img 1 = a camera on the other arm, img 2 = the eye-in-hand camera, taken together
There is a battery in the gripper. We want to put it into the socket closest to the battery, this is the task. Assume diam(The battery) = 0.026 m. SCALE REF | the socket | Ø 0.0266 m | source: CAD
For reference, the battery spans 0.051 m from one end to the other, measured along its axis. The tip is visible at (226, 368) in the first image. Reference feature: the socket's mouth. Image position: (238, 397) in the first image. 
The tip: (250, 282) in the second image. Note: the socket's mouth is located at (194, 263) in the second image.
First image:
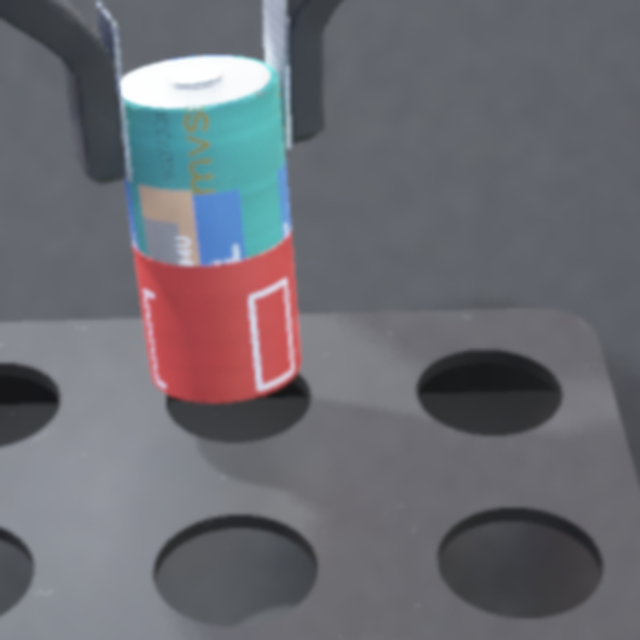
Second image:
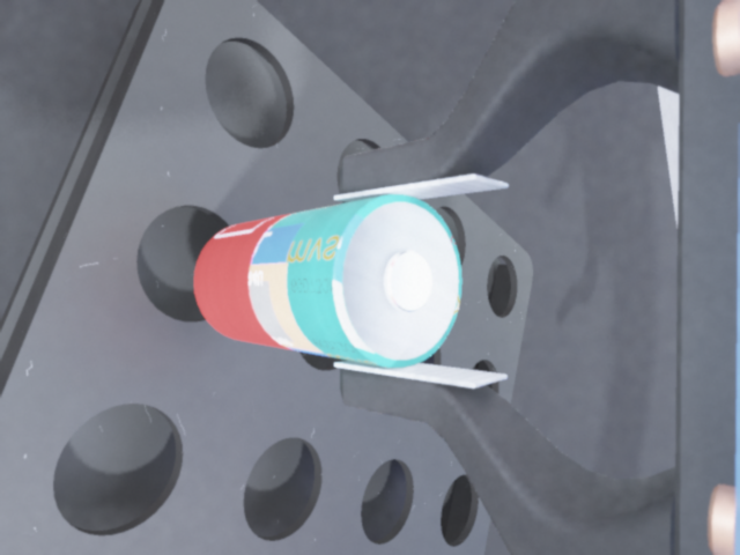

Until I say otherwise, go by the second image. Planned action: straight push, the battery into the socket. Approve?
No. Tilt the battery's back end 9° away from the camera, pivoting on its tip. Shift the battery 4 mm up in the image and 7 mm toward the camera. Then push it straight in.
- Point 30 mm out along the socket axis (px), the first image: (230, 254)
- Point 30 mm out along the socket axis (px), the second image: (276, 260)
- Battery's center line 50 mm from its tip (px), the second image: (405, 281)
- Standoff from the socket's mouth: 12 mm
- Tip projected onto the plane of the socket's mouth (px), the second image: (220, 282)
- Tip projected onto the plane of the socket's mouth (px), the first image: (229, 424)
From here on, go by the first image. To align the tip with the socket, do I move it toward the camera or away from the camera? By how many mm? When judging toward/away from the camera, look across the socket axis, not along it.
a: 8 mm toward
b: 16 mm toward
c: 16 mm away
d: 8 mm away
d
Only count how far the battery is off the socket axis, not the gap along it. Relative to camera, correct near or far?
Far
